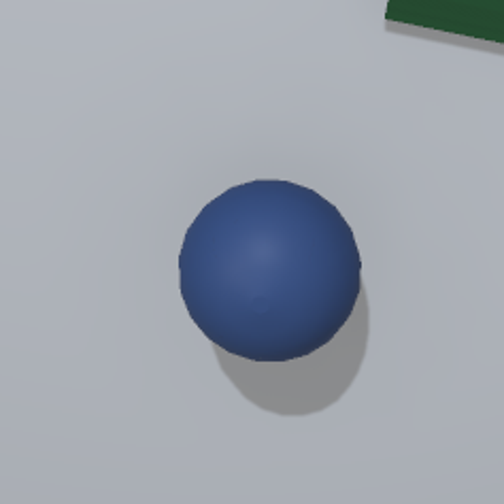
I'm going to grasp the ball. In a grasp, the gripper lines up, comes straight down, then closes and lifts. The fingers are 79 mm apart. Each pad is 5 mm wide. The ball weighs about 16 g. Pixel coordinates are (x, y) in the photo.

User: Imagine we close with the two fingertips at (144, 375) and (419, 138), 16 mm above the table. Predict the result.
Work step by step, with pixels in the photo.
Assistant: Way in: clear.
The fingers overlap it by 22 mm from their tips.
Width at the pads: 37 mm
Once gripped, the pads press on it head-on.
Weight: about 16 g
Center of mass: (270, 271), 0 mm horizontally from the middle of where it's gripped
The pads can hold that.
Answer: It's held firmly, and lifts cleanly.
